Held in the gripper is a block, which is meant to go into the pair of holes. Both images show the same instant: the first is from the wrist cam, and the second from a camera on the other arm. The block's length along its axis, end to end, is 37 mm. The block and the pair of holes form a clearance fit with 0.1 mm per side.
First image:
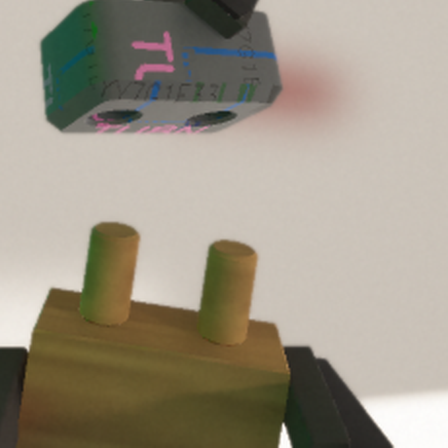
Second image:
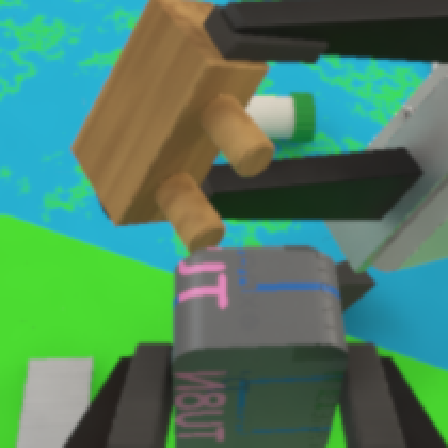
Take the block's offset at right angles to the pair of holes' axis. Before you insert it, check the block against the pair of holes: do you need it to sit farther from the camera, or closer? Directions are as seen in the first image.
Closer
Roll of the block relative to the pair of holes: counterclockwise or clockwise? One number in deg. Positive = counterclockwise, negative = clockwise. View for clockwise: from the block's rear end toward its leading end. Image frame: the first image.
31
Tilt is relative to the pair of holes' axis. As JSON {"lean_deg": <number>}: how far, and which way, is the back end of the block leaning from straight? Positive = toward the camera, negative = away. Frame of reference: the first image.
{"lean_deg": -25}
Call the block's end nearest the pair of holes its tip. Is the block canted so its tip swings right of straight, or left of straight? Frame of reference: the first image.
Right
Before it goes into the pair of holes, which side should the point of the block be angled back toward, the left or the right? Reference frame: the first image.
It should be angled back toward the left.
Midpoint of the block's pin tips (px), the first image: (174, 238)
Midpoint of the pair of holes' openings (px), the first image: (163, 118)
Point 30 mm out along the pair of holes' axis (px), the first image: (191, 309)
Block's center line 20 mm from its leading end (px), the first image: (156, 360)
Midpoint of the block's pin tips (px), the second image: (232, 202)
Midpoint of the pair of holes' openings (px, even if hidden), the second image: (249, 305)
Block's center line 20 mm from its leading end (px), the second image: (179, 128)
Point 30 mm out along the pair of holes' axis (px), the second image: (241, 153)
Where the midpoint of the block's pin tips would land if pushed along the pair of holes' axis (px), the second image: (237, 305)
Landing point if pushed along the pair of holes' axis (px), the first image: (158, 121)
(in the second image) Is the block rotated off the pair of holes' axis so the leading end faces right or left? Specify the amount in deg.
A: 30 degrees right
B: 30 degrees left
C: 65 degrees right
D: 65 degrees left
A
